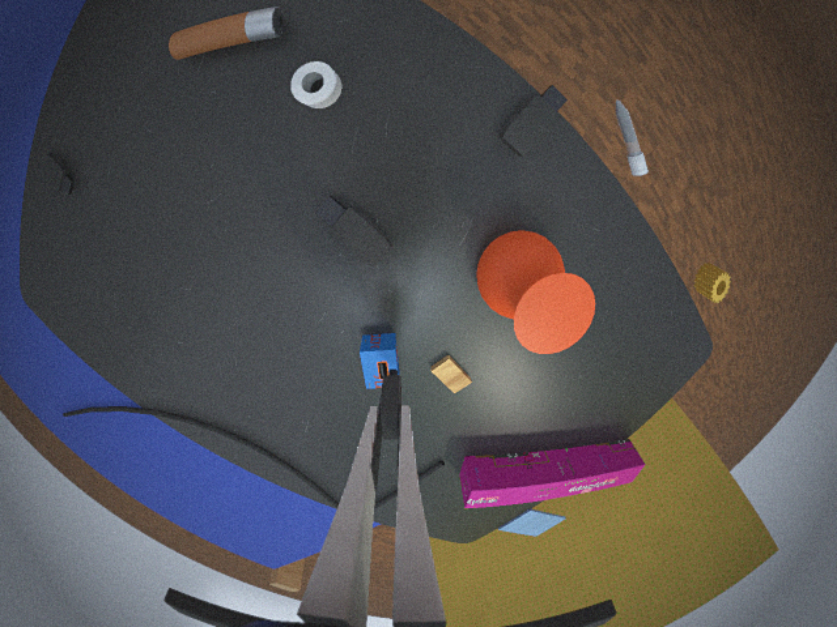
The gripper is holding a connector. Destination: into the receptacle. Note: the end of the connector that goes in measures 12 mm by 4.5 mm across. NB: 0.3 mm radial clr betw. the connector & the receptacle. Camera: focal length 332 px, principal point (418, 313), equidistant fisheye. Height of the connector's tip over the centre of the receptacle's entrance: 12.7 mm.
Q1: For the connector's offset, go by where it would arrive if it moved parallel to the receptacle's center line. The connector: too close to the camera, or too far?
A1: Too close

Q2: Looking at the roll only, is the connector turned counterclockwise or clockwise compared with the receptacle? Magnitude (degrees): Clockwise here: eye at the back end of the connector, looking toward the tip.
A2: clockwise, 2°

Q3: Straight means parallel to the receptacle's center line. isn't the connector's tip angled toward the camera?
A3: no

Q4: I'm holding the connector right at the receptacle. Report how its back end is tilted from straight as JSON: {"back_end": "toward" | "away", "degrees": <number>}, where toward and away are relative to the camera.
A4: {"back_end": "toward", "degrees": 6}

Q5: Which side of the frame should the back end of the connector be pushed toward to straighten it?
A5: Right

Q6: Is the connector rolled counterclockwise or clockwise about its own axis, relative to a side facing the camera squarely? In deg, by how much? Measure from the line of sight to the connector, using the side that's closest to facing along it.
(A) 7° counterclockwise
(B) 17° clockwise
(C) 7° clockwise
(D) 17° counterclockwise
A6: A

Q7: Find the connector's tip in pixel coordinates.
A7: (393, 377)

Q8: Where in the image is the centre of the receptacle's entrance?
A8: (383, 370)

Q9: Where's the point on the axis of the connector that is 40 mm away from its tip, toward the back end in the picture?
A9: (390, 421)

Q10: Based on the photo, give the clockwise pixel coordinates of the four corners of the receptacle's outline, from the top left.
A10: (377, 362), (386, 362), (388, 378), (380, 378)

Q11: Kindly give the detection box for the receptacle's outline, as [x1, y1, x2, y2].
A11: [377, 362, 388, 378]

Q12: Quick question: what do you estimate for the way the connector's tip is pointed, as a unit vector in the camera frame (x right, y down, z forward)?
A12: [-0.02, -0.36, 0.93]

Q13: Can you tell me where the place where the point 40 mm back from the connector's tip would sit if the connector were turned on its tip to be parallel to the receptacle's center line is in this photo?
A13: (393, 428)

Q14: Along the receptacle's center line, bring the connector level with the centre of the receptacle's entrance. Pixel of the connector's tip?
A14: (393, 364)

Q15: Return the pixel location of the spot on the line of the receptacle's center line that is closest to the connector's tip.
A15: (382, 383)
